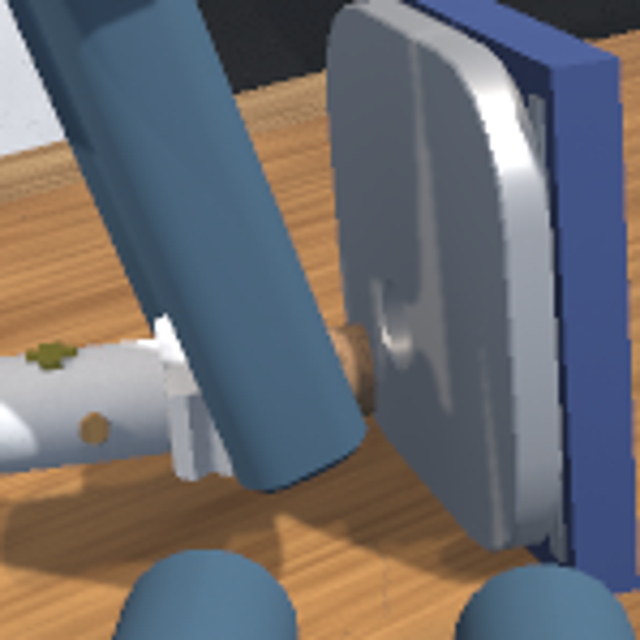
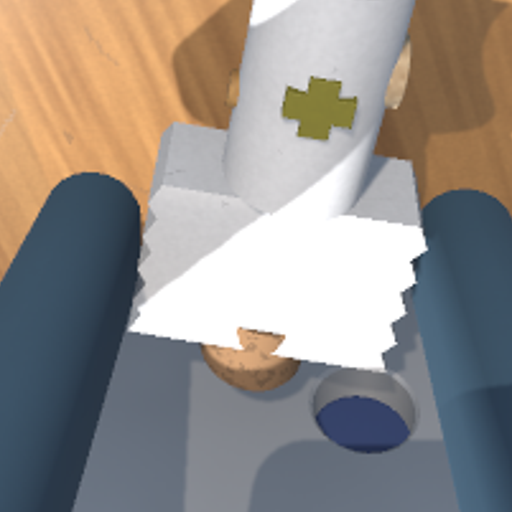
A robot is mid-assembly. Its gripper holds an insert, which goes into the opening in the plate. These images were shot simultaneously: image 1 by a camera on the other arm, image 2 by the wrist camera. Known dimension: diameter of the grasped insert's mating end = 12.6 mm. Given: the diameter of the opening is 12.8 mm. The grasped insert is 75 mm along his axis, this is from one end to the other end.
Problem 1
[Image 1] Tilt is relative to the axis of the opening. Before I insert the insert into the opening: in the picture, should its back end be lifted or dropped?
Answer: Dropped
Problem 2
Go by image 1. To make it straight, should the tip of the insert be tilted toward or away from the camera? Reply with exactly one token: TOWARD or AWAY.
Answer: AWAY
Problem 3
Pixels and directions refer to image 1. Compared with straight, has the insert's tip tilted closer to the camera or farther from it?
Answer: Closer to the camera.
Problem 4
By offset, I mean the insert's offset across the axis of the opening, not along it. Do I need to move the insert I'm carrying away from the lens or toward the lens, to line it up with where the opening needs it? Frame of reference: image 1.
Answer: I need to move it away from the lens.
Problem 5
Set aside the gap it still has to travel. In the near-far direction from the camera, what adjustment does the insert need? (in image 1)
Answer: Move it farther from the camera.
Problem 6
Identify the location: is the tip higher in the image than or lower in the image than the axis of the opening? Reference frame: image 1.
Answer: Lower
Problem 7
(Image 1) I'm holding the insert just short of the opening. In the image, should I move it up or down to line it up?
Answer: up
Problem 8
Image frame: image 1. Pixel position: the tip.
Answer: (368, 369)
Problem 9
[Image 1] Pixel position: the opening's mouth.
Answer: (394, 324)
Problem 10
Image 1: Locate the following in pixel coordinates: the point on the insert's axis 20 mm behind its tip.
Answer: (223, 387)
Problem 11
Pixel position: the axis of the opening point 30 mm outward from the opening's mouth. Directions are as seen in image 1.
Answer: (193, 362)
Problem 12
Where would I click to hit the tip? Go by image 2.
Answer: (250, 350)
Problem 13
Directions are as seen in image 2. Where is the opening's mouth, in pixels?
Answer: (364, 405)
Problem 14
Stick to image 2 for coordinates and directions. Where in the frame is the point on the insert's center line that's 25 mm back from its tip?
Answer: (287, 193)
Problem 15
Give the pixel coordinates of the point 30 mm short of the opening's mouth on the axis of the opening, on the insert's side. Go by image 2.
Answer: (381, 220)
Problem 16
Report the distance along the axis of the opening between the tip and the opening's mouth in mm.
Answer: 8.8 mm
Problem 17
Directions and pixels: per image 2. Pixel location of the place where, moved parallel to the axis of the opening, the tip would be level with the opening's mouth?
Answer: (249, 400)
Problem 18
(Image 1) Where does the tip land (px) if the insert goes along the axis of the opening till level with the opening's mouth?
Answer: (428, 357)
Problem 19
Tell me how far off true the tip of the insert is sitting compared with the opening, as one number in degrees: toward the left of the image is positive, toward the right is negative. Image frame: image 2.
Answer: 9°
